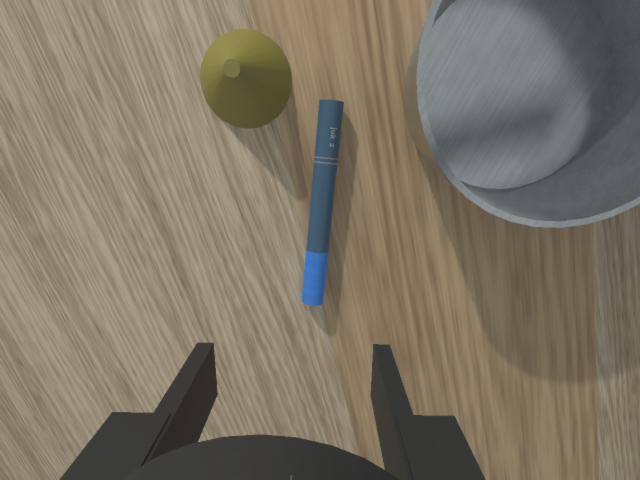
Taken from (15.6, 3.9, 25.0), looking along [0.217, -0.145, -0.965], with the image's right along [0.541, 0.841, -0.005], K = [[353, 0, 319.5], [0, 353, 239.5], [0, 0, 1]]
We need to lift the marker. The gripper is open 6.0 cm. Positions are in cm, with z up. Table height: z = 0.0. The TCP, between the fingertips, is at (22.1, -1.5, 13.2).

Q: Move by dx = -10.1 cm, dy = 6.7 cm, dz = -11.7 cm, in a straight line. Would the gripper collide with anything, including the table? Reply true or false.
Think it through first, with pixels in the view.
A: Path of the gripper's tip: (293, 369) to (306, 81)
Height above the table: 13.2 cm to 1.5 cm
After 14.5 cm, a finger hits the plastic cone at (242, 86).
Answer: true
